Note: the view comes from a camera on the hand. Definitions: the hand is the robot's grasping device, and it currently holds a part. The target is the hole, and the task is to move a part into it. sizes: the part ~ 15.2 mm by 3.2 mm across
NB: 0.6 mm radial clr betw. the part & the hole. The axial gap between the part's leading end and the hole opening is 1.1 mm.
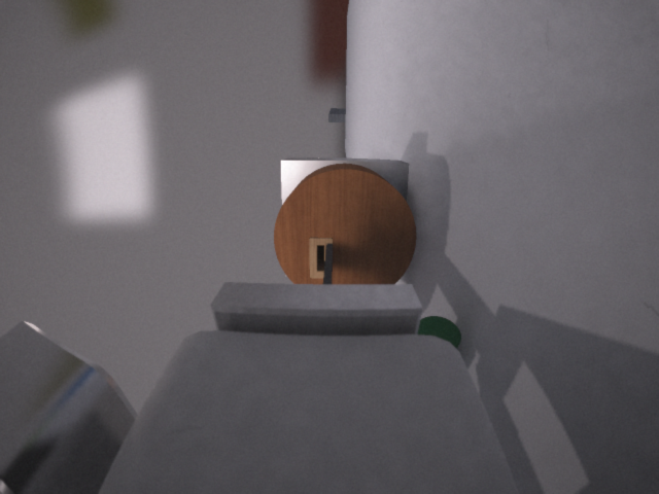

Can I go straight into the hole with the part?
No. Move the part 4.8 mm left and 3.0 mm to the far side. Then slide it straight in.
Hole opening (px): (320, 258)
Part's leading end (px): (329, 255)
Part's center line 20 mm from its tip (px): (328, 271)
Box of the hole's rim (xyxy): [317, 245, 324, 271]
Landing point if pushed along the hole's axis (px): (329, 254)
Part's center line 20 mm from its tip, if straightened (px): (328, 271)
